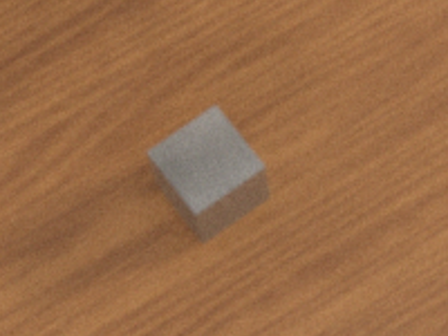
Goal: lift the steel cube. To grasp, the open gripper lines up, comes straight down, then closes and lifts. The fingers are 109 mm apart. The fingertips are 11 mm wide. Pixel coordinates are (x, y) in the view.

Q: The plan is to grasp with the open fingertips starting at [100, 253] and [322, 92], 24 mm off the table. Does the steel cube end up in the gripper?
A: Yes
